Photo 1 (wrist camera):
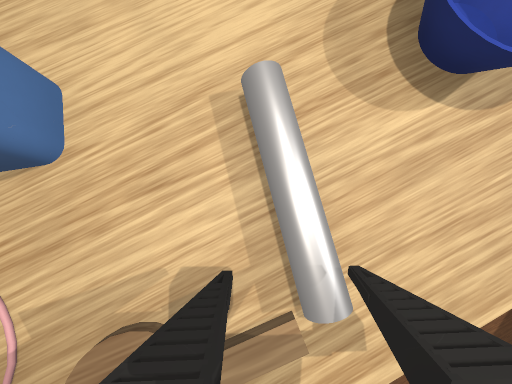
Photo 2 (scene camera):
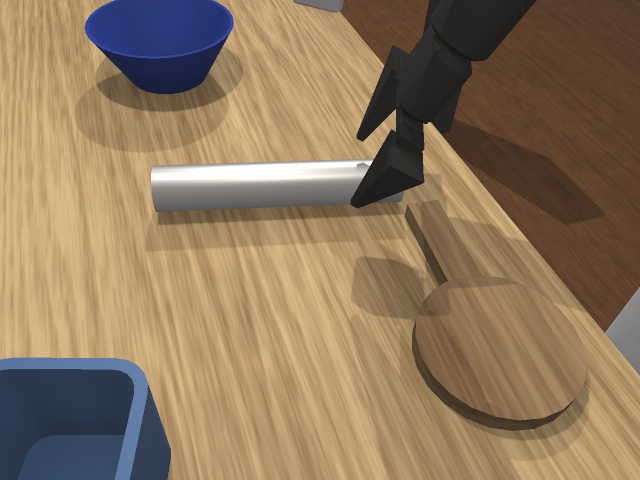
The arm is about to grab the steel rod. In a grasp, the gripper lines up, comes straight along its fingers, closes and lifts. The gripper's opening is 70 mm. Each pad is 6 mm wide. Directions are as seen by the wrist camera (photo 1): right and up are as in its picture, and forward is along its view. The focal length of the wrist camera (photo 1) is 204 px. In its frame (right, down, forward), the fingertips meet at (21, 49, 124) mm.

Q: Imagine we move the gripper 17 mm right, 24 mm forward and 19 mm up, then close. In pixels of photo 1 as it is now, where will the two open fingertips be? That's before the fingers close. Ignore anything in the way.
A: (260, 233) and (356, 230)

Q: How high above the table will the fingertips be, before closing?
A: 28 mm

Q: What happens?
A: It slips out of the fingers as they lift.
